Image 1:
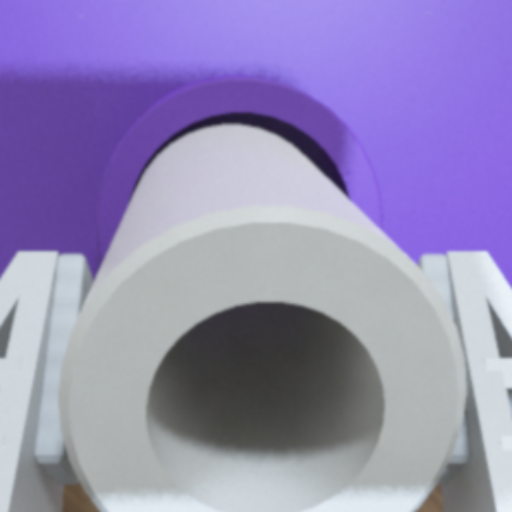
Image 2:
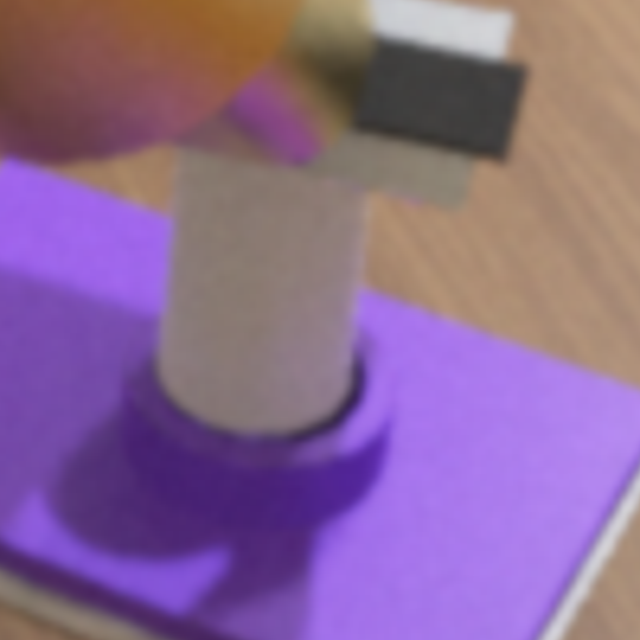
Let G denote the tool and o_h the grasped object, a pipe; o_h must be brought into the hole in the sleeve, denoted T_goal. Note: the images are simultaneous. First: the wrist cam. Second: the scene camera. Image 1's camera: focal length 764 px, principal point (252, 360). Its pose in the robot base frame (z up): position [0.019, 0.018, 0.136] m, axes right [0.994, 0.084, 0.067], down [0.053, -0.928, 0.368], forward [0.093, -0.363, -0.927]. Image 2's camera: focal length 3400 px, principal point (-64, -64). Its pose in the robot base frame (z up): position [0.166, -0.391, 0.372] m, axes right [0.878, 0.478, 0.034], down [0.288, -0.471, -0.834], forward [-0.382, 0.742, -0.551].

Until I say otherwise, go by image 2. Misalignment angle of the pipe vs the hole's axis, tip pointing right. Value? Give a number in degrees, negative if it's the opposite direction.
0.1
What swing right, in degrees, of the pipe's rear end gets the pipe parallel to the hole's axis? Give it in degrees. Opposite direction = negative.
0.1
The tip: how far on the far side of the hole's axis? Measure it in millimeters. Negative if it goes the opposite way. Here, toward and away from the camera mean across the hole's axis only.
0.4
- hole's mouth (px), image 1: (241, 231)
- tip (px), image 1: (231, 230)
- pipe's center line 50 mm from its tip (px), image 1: (255, 355)
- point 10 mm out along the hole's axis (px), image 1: (244, 246)
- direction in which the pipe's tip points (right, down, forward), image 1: [-0.07, -0.37, 0.93]
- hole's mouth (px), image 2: (260, 372)
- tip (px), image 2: (252, 368)
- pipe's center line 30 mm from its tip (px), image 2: (269, 218)
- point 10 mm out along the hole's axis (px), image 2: (266, 323)
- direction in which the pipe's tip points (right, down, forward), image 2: [-0.03, 0.83, 0.55]
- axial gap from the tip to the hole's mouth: 0.2 mm
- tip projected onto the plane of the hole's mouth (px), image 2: (252, 369)
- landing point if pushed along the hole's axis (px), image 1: (231, 230)
